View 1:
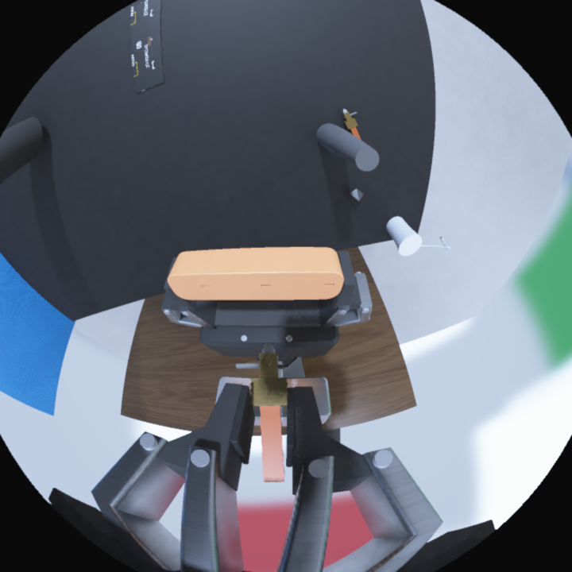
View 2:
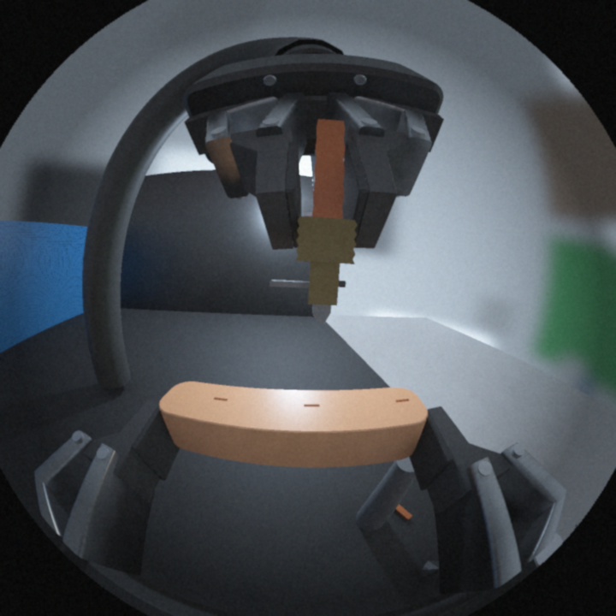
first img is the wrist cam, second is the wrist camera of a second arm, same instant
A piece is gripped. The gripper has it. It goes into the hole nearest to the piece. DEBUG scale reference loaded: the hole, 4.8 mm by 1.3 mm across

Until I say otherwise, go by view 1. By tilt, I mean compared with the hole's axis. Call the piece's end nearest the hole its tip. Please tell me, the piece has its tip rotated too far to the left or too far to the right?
Too far to the left.
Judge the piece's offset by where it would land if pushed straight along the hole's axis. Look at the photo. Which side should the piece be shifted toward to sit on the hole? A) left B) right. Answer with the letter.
A
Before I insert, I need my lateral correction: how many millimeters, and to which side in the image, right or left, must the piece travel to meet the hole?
2 mm, left
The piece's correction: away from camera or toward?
Toward the camera.
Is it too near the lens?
No
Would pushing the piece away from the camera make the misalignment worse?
Yes
